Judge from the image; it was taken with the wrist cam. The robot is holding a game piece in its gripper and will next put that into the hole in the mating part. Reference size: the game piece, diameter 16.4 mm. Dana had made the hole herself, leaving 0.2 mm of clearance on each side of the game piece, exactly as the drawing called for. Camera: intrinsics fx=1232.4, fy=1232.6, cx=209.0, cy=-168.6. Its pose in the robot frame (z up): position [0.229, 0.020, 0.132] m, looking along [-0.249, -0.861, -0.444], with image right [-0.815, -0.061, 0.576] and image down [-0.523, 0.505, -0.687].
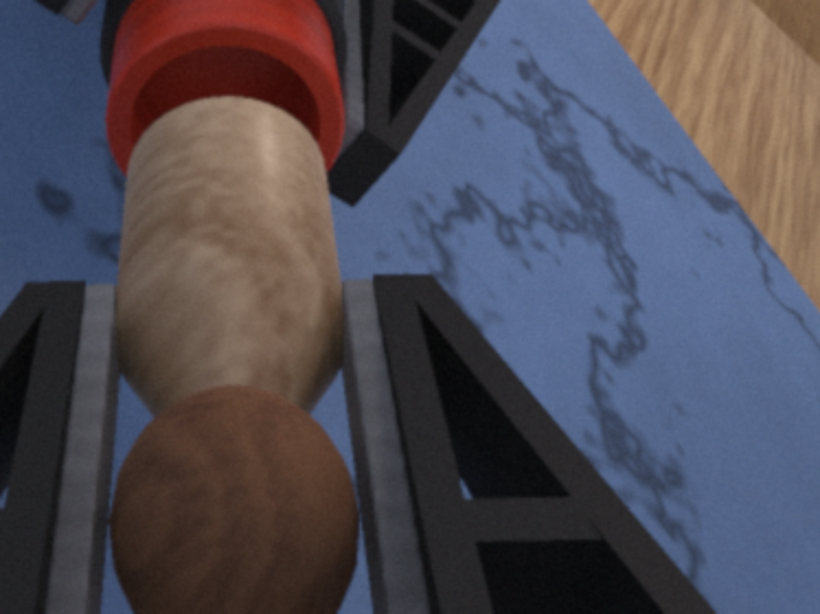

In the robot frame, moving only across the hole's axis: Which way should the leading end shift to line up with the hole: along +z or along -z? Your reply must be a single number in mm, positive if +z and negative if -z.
0.0
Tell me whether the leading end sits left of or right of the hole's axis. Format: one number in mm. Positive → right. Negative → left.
0.0
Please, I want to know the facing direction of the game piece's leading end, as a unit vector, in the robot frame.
[-0.03, -0.99, -0.15]
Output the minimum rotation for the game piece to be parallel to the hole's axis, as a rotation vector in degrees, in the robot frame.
[0, 0, 0]
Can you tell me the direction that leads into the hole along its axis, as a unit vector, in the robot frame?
[-0.03, -0.99, -0.15]
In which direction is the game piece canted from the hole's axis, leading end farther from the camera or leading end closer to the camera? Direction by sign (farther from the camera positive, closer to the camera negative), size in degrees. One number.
0
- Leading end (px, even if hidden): (226, 176)
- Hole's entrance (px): (225, 127)
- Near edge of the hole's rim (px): (223, 45)
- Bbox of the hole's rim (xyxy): [130, 45, 320, 204]
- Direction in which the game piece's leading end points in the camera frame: [0.00, -0.38, 0.93]
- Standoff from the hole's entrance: 6.8 mm
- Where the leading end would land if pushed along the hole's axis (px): (225, 127)
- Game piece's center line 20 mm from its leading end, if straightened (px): (230, 364)
